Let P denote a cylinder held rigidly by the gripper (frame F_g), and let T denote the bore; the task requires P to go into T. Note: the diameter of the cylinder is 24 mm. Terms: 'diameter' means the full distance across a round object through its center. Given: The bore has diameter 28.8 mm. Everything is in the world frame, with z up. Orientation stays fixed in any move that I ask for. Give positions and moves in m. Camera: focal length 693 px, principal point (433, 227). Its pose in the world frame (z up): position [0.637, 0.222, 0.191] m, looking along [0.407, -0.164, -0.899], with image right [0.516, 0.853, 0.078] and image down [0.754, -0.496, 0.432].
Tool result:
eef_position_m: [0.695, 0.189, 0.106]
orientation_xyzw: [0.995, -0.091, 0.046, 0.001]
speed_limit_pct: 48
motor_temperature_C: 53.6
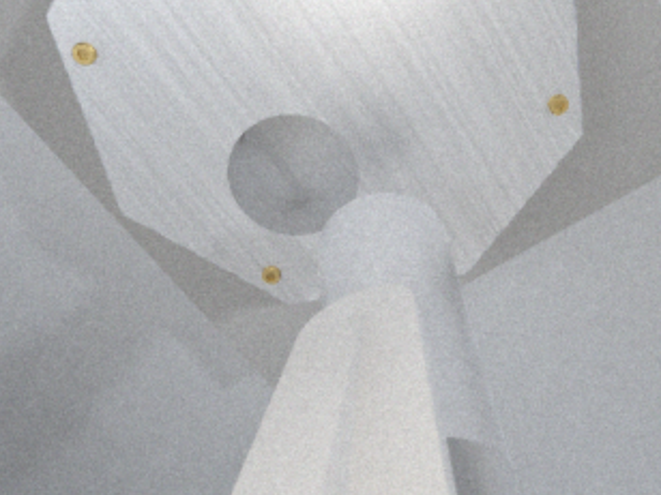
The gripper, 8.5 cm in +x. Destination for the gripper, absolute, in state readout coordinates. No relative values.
[0.780, 0.189, 0.106]
